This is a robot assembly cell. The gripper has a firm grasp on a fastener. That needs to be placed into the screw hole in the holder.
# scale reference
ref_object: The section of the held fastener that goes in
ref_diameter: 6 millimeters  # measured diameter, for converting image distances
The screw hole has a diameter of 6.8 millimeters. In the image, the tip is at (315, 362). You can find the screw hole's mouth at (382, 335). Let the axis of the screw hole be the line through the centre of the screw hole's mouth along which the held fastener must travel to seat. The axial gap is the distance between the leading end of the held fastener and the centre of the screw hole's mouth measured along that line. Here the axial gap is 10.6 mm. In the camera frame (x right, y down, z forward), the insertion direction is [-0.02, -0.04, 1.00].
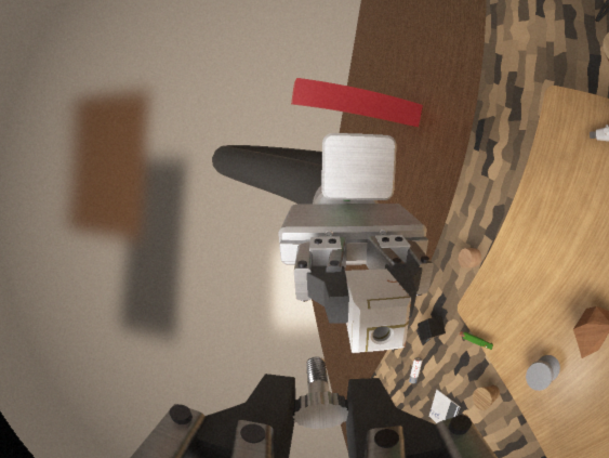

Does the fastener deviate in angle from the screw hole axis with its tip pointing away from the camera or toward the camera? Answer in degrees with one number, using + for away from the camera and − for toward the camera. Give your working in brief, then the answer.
Tip at (315, 362)
20 mm back along its center line: (321, 413)
If it were straight, that would be at (313, 408)
The difference has a component of 6.7 px away from the camera
At about 2.32 px/mm, that's 6.7 / 2.32 = 2.9 mm
Its rear end leans asin(2.9 / 20) = 8° that way, so its tip points toward the camera
Answer: -8
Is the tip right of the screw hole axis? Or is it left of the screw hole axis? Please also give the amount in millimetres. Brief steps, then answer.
Tip at (315, 362), screw hole at (382, 335)
Gap along the axis ≈ 10.6 mm
Pushed straight in, it lands at (316, 343)
Its miss has a component of 66.7 px left
Scale that way ≈ 2.86 px/mm
Offset = 66.7 / 2.86 = 23.3 mm
Answer: left, 23.3 mm
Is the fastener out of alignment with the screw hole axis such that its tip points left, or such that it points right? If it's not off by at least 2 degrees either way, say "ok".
left
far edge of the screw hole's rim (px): (383, 342)
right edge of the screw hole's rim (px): (391, 333)
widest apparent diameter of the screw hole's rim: 19 px
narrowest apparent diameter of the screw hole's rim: 15 px
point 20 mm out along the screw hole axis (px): (397, 370)
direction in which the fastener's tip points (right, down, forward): [-0.11, -0.17, 0.98]
